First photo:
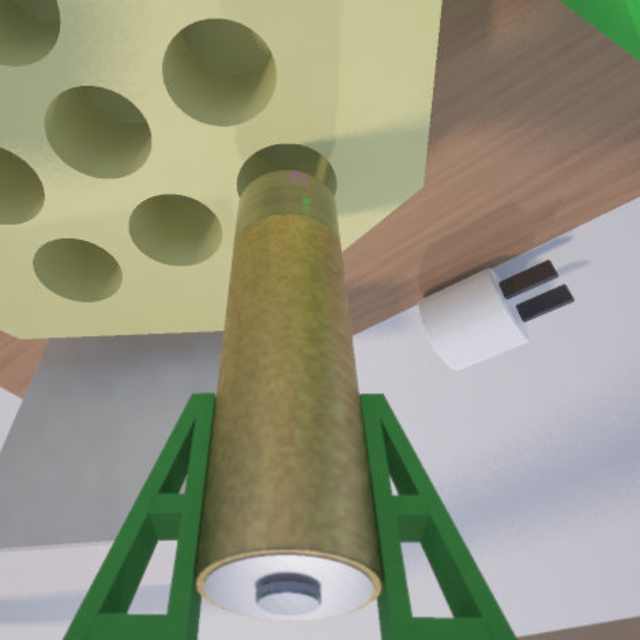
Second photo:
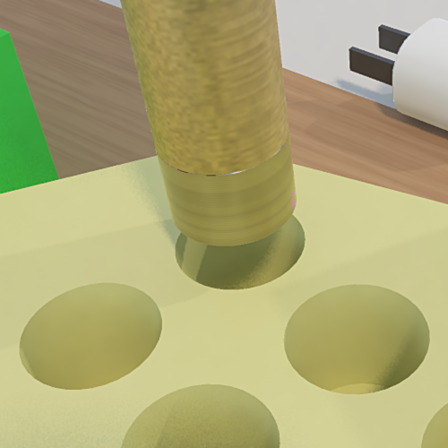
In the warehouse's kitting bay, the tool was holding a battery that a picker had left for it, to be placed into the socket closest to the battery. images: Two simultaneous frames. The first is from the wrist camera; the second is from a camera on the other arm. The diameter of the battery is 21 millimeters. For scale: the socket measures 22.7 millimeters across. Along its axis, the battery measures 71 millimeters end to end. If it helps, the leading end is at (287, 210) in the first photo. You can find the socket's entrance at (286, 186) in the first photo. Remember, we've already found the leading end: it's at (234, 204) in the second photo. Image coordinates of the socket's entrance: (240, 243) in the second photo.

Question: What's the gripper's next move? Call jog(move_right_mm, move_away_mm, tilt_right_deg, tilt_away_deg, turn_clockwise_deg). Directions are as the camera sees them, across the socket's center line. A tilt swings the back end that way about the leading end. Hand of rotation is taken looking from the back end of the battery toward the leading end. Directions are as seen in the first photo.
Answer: jog(0.0, -0.1, 0, 0, 0)
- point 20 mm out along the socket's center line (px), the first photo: (287, 245)
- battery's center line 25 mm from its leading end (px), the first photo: (287, 296)
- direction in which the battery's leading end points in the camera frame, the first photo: [0.02, -0.60, 0.80]
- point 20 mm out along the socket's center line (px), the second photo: (224, 150)
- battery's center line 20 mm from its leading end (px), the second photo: (216, 104)
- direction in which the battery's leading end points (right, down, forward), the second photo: [0.06, 0.71, 0.70]
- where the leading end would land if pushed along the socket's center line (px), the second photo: (240, 242)
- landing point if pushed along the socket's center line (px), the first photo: (286, 187)
